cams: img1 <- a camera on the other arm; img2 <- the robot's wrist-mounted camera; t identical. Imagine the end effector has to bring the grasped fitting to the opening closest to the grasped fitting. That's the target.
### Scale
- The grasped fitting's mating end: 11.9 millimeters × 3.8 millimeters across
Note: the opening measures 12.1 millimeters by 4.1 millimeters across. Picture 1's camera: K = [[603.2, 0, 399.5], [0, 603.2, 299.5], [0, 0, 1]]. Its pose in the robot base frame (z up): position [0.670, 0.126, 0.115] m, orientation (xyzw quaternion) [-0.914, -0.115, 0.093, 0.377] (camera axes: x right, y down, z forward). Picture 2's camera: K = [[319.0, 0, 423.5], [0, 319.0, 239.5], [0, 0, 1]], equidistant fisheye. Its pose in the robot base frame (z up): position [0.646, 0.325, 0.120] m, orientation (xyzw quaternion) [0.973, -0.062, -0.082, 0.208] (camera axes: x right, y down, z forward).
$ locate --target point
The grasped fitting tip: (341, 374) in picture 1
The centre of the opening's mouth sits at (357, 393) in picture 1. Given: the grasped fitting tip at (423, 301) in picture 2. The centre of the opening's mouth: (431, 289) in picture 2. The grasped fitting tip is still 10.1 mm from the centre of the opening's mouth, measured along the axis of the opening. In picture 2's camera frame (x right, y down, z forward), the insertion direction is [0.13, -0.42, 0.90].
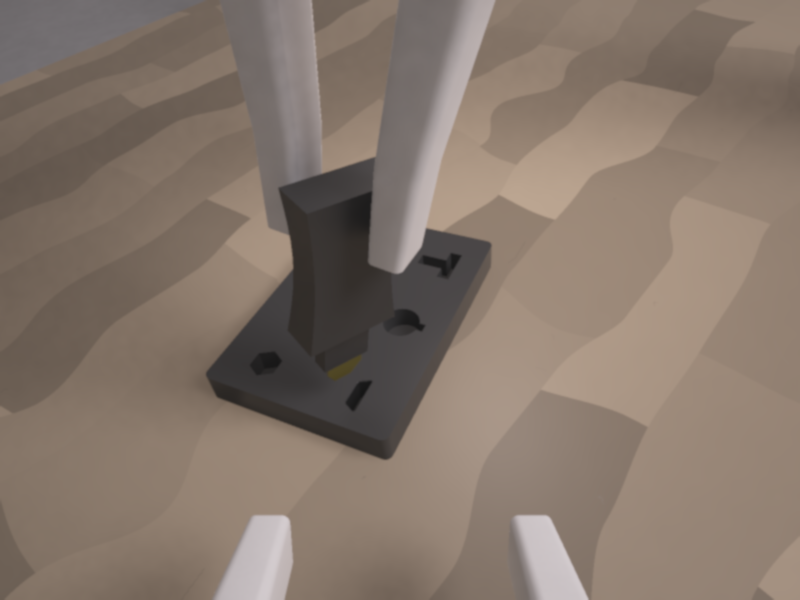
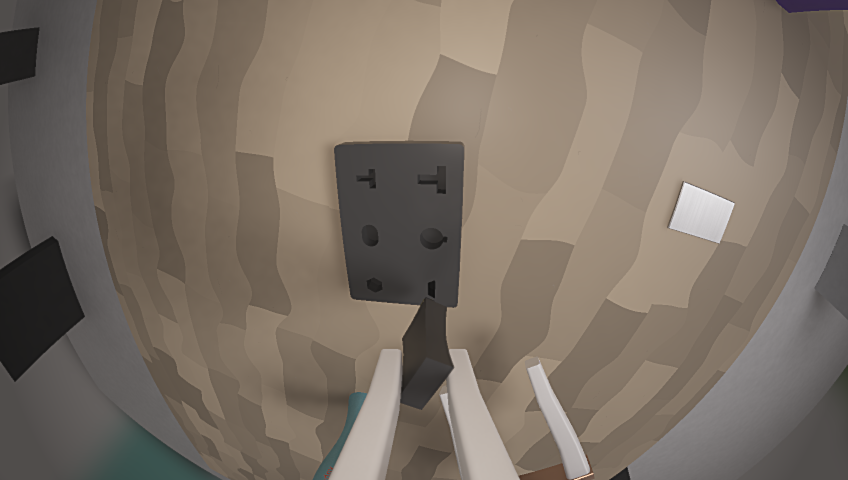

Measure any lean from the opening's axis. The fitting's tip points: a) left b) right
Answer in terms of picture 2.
a

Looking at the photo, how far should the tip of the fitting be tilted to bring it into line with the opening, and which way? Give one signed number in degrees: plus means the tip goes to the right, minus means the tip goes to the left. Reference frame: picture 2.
7°

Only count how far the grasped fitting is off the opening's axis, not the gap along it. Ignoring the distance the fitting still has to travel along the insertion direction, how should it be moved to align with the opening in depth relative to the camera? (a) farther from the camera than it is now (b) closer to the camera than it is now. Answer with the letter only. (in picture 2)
b

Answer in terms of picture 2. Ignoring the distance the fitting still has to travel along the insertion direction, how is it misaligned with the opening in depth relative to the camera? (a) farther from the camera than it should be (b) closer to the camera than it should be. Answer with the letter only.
a

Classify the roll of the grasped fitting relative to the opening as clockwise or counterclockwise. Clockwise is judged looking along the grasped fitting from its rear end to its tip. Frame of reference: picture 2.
Clockwise

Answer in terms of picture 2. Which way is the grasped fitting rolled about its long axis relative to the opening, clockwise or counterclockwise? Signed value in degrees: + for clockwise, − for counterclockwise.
27

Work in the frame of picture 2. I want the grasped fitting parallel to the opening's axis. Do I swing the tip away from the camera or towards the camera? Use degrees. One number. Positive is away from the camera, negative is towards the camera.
-7

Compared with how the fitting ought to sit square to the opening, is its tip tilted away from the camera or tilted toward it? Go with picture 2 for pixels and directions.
Away from the camera
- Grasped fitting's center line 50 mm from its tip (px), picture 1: (344, 239)
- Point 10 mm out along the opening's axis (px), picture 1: (352, 373)
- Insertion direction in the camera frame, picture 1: [0.08, 0.71, 0.70]
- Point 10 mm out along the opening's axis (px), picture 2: (429, 299)
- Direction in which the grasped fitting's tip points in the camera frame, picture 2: [0.00, -0.33, 0.95]
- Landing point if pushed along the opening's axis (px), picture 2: (426, 291)
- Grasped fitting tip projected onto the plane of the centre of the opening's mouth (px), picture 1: (346, 395)

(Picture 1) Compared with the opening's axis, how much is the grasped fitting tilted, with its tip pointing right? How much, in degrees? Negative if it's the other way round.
-10

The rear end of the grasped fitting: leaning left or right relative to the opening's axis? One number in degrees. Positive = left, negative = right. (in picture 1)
-10
